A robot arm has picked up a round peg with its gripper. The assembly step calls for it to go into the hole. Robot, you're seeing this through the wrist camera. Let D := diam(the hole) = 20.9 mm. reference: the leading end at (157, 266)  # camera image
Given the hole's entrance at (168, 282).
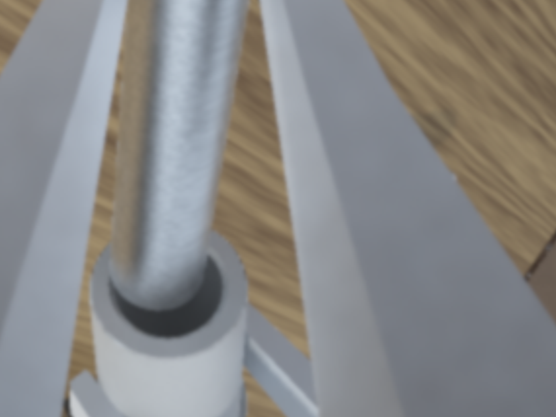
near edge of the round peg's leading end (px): (157, 310)
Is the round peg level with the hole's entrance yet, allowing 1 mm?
yes
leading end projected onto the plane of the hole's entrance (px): (157, 269)
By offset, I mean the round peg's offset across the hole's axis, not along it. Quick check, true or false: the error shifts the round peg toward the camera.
False
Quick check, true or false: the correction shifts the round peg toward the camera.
True
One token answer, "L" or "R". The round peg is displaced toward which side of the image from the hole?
L
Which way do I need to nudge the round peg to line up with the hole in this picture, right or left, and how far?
Right, 2 mm
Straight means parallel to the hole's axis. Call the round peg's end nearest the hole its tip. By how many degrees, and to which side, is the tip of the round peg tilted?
5° to the left
